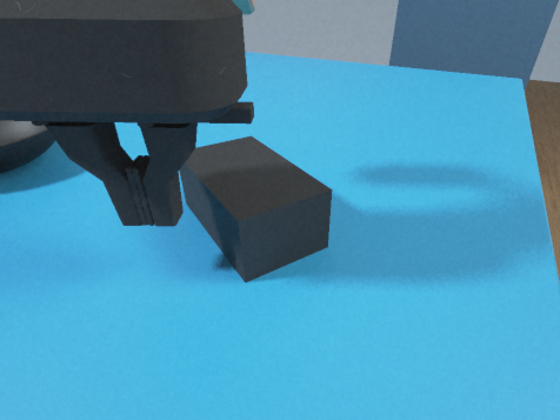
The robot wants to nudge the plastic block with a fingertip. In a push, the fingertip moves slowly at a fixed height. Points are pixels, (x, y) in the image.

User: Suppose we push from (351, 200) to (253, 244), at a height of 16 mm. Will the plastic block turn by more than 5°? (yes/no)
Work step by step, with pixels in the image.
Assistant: In the image, it goes mostly left.
The center of mass is at (248, 198).
The push's line passes below the center of mass.
Pushing left, below the center of mass, turns it clockwise.
Answer: yes
